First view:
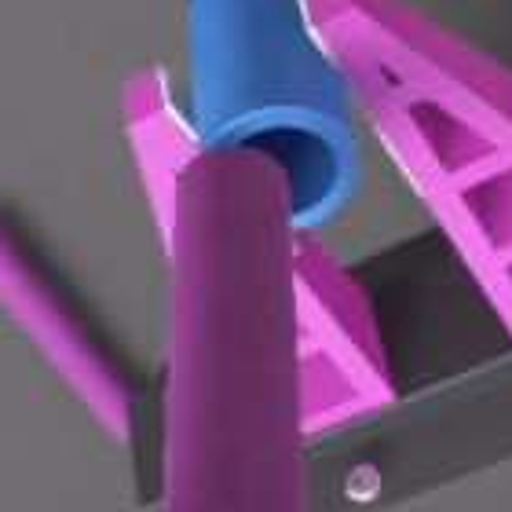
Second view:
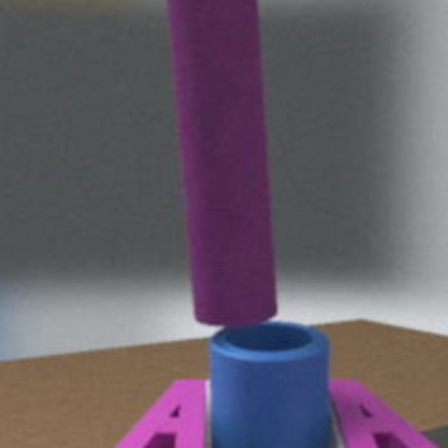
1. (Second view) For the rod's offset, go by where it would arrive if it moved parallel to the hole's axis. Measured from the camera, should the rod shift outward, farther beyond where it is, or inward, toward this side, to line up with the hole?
Inward

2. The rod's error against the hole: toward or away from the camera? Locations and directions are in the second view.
Away

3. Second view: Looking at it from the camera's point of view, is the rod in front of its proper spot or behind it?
behind

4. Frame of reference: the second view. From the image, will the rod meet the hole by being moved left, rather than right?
No

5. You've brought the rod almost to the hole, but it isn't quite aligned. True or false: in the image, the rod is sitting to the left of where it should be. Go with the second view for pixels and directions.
True

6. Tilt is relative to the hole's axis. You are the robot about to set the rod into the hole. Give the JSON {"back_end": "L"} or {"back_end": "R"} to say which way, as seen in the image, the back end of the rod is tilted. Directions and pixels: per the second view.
{"back_end": "L"}
